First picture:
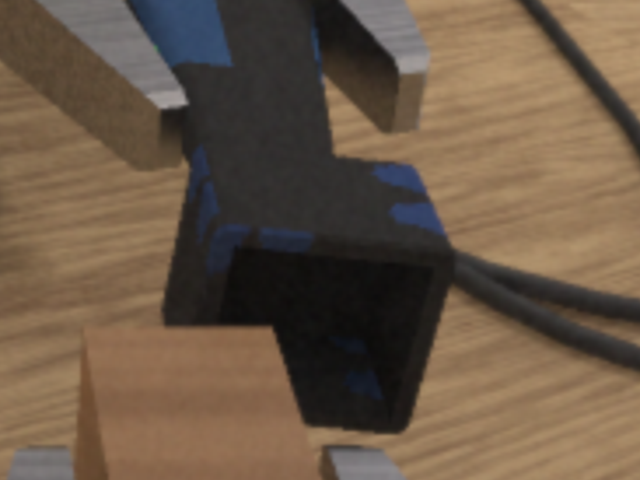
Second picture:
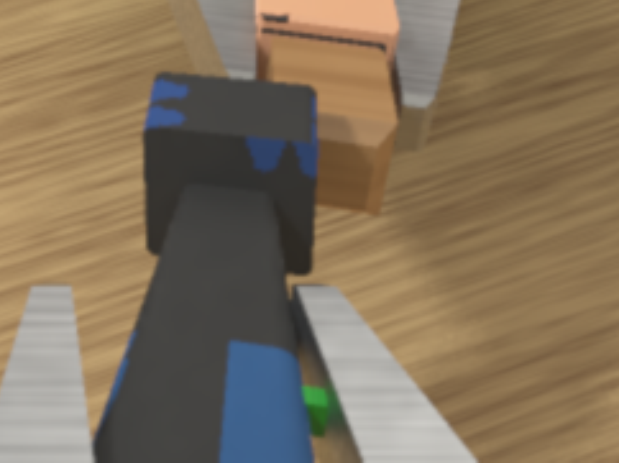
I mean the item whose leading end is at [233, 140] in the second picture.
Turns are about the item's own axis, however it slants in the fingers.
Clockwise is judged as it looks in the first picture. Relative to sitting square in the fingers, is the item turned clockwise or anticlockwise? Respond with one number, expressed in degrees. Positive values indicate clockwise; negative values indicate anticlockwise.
+6
